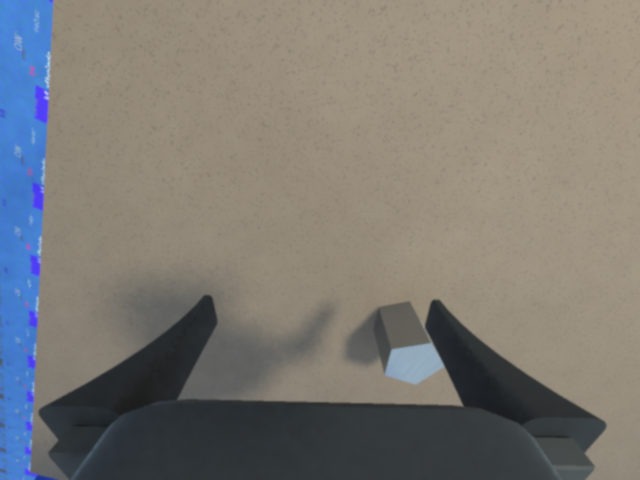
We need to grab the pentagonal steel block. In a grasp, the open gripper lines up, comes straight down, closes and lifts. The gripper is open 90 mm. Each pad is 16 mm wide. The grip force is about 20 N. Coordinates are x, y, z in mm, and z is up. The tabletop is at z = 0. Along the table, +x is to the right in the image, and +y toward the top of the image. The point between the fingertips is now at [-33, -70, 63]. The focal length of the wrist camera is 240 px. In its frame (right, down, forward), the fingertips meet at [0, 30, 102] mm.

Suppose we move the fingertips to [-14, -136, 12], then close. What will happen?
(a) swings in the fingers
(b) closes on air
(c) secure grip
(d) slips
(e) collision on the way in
e
